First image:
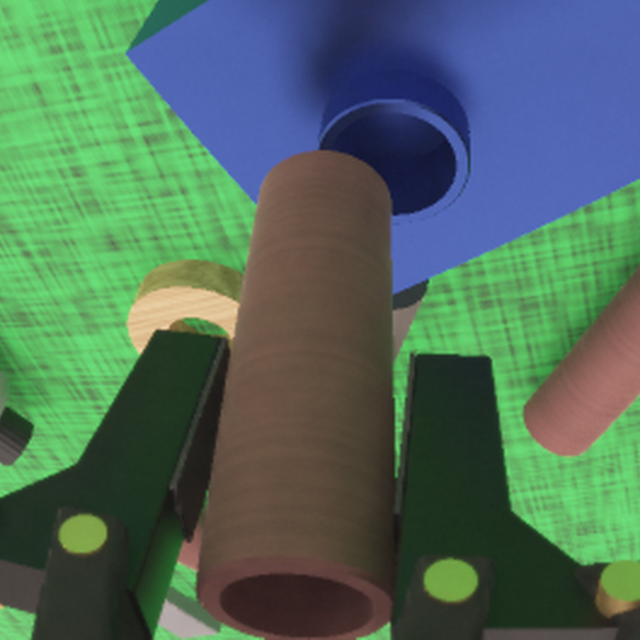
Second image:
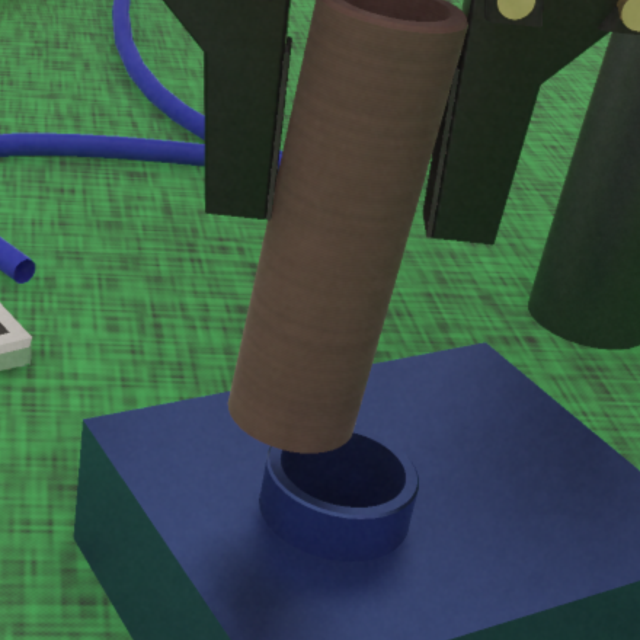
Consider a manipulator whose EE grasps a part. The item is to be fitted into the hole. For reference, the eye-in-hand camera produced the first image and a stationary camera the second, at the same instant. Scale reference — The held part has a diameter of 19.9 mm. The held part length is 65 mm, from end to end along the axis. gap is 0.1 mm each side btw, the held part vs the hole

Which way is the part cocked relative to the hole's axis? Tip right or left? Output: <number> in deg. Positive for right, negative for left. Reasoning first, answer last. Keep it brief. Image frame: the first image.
Tip at [324, 204]
50 mm back along its center line: [303, 485]
If it were straight, that would be at [279, 486]
The difference has a component of 24.3 px right
At about 9.35 px/mm, that's 24.3 / 9.35 = 2.6 mm
Its tail end leans asin(2.6 / 50) = 3° that way, so its tip points left
So: -3
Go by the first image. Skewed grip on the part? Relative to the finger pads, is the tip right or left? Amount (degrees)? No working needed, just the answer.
Left, 6°
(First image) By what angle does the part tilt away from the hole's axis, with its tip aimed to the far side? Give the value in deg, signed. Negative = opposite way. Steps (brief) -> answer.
If it were straight, the part would be seen about 40° from end-on
It's seen about 38° from end-on
Its tail end leans 40 - 38 = 2° to the near side, so its tip points to the far side
So: 2
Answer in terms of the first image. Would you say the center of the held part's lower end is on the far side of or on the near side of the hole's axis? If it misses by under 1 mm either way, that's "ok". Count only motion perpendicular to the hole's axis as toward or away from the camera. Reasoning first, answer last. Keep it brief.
The first image: tip at [324, 204], hole at [392, 166]
The second image: tip at [290, 413], hole at [343, 466]
Let g be the gap along the axis, d the offset away from the first image's camera, and s the offset to the right in the first image
s ≈ -9.5 mm
In the first image it looks 6.7 mm out along the axis: 0.6 g + 0.8 d + 0.05 s = 6.7
In the second image it looks 6.2 mm out along the axis: 0.81 g - 0.59 d - 0.01 s = 6.2
Solving: g = 9.1 mm, d = 2.1 mm
So: Far side
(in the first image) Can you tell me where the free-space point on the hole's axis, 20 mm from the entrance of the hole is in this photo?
[385, 251]
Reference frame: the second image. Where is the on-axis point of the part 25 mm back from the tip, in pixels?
[325, 274]
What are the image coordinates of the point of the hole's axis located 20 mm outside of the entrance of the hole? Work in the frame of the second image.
[365, 361]
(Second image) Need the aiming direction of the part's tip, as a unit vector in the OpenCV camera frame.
[-0.15, 0.85, 0.50]
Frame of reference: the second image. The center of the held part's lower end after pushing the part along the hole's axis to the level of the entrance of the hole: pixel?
[282, 460]
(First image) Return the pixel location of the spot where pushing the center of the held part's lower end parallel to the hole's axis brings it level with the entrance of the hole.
[331, 168]
